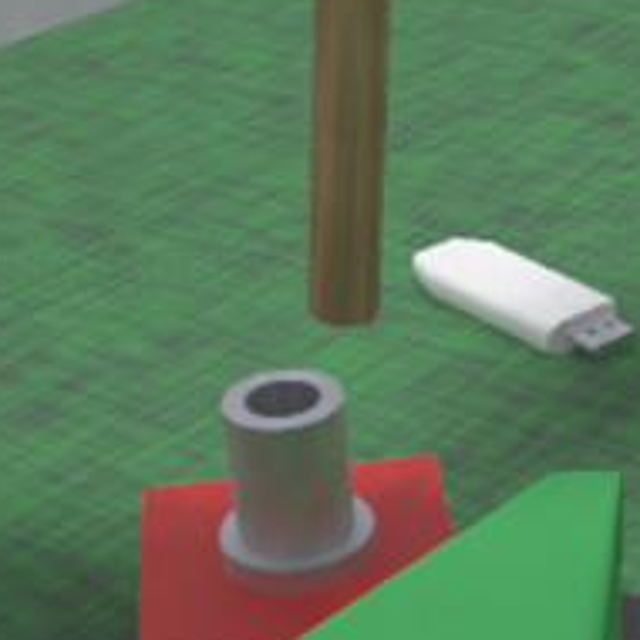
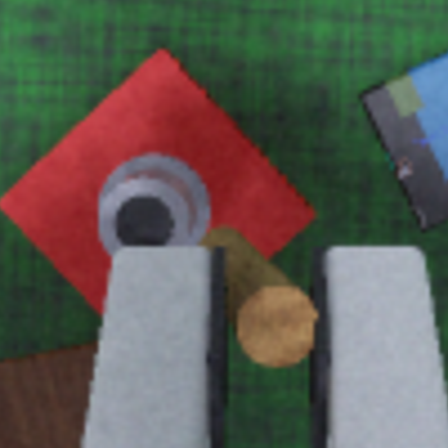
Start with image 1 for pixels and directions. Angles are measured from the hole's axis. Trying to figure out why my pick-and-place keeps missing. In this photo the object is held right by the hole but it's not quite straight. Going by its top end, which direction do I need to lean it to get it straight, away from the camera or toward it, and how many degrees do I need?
Away from the camera, 2°
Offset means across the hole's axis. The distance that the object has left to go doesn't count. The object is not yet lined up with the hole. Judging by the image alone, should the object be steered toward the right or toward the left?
Toward the left
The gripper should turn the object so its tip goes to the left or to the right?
So the tip goes to the right.
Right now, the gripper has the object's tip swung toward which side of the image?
Left
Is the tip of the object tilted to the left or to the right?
The tip is tilted to the left.
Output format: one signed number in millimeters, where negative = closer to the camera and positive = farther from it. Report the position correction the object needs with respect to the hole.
9.3
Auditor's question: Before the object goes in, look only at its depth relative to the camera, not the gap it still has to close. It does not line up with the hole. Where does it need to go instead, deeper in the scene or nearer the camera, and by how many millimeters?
Deeper in the scene, 9.3 mm
